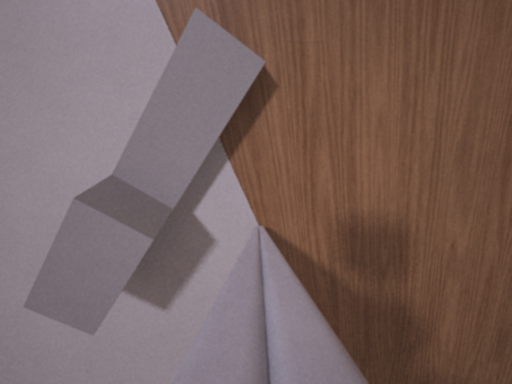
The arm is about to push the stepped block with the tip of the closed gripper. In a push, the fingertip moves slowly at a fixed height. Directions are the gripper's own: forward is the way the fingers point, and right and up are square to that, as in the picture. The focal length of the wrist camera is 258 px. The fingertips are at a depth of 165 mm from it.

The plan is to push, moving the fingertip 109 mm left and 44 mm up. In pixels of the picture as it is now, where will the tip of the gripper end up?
[67, 166]

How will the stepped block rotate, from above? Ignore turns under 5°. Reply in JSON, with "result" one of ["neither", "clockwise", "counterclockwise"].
{"result": "counterclockwise"}

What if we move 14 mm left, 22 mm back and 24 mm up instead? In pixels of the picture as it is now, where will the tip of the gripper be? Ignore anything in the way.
[233, 216]

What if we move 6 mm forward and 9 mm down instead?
[258, 241]
